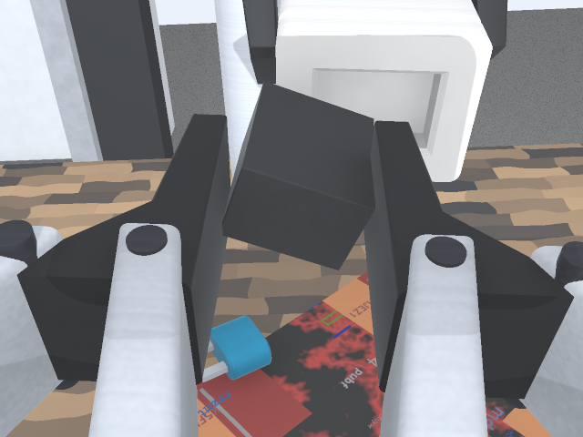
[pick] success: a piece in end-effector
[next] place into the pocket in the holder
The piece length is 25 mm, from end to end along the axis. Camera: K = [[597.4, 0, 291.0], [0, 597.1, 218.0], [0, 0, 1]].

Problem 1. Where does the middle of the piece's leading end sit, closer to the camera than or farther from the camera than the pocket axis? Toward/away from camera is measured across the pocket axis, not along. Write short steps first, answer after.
Leading end at (306, 131), pocket at (375, 114)
Gap along the axis ≈ 7.8 mm
Pushed straight in, it lands at (306, 108)
Its miss has a component of 10.4 px closer to the camera
Scale that way ≈ 4.46 px/mm
Offset = 10.4 / 4.46 = 2.3 mm
Answer: closer

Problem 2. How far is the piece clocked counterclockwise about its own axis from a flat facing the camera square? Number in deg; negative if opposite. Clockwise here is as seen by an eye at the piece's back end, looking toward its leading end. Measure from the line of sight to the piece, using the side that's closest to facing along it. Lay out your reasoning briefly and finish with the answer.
Across its leading end, its midline runs from (252, 113) to (358, 149)
Square to the camera, that would run from (250, 124) to (361, 139)
So it's rolled about 13° clockwise
Answer: -13

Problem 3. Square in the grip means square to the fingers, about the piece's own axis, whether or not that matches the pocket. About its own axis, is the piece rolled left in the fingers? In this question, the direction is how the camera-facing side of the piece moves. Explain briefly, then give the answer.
Across its leading end, its midline runs from (252, 113) to (358, 149)
Square in the fingers, that would run from (250, 127) to (362, 135)
So it's rolled about 17° right
Answer: no

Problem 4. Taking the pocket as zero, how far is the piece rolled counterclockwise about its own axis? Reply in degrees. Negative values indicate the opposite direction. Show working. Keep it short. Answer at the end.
Across its leading end, its midline runs from (252, 113) to (358, 149)
Matched to the pocket, that would run from (250, 128) to (362, 135)
So it's rolled about 18° clockwise
Answer: -18

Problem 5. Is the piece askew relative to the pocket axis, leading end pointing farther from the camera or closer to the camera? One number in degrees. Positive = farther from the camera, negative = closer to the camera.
1

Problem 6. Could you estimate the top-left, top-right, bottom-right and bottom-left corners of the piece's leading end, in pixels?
(264, 79), (374, 117), (343, 177), (242, 144)

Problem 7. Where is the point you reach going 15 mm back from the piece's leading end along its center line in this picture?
(299, 182)

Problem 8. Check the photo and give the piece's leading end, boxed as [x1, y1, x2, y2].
[242, 79, 374, 177]

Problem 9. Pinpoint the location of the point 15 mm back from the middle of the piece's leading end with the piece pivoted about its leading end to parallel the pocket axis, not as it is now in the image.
(304, 183)

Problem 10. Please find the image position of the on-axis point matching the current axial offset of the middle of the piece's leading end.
(378, 137)
